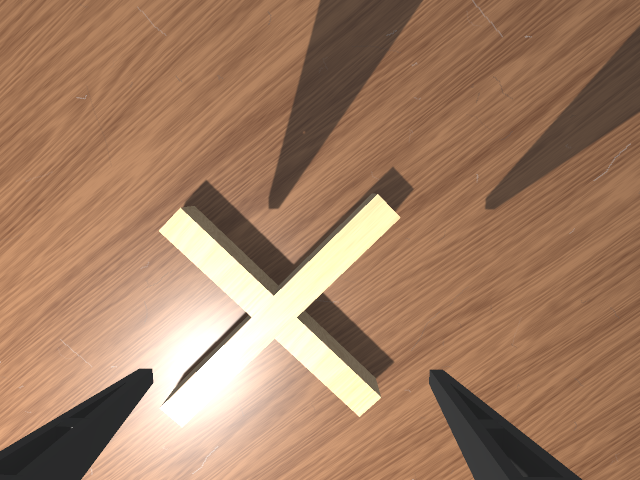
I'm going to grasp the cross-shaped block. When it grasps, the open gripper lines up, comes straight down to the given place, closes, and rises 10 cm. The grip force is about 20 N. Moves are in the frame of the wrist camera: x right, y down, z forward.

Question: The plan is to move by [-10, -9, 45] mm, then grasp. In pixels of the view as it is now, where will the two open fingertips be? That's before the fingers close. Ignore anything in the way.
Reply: [180, 318] and [377, 318]

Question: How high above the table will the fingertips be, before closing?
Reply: 28 mm

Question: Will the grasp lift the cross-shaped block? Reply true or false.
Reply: false

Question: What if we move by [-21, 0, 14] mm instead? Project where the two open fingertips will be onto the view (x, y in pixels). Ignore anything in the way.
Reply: [115, 360] and [361, 361]

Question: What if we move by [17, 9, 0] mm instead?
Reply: [204, 403] and [480, 404]
